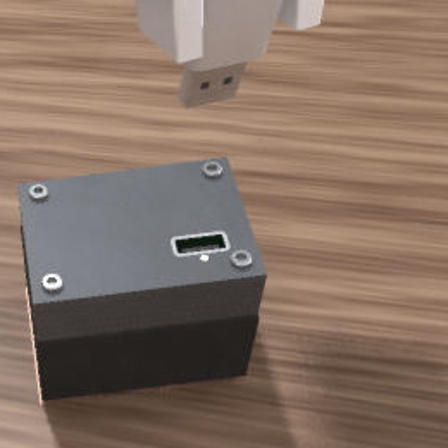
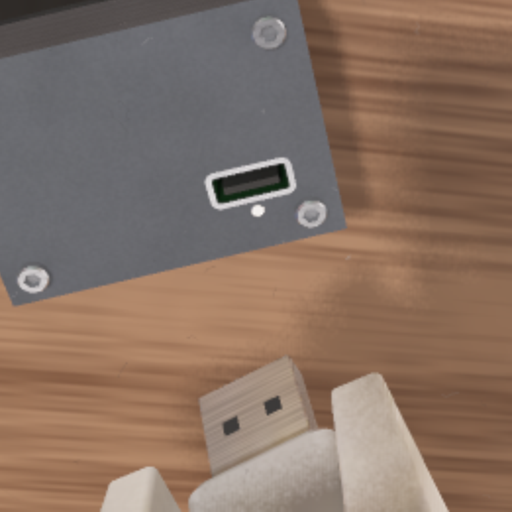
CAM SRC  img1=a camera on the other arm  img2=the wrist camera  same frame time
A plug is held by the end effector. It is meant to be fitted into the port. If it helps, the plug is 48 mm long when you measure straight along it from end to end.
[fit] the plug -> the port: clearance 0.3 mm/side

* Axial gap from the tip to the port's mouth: 44.8 mm
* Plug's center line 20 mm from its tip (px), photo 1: (229, 18)
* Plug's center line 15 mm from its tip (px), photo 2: (277, 502)
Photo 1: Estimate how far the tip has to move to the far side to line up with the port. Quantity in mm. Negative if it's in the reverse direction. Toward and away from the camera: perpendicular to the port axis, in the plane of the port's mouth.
-0.1
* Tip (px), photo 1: (205, 96)
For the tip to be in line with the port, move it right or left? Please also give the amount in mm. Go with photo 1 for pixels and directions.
Right, 2.9 mm
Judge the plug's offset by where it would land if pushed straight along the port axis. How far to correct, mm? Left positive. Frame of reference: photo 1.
-2.9 mm
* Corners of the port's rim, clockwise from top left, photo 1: (174, 240), (222, 233), (226, 248), (178, 254)
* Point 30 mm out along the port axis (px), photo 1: (212, 152)
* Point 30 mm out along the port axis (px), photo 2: (264, 303)
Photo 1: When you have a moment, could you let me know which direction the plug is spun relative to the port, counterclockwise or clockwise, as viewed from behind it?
Counterclockwise
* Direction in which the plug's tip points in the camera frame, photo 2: [-0.22, -0.47, 0.85]
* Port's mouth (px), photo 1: (200, 244)
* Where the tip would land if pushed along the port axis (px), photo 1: (188, 242)
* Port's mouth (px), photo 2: (250, 183)
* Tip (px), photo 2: (250, 385)
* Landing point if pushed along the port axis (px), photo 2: (233, 182)
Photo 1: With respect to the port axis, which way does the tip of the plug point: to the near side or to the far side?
Far side
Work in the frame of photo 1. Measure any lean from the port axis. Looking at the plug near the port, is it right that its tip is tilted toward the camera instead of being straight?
No
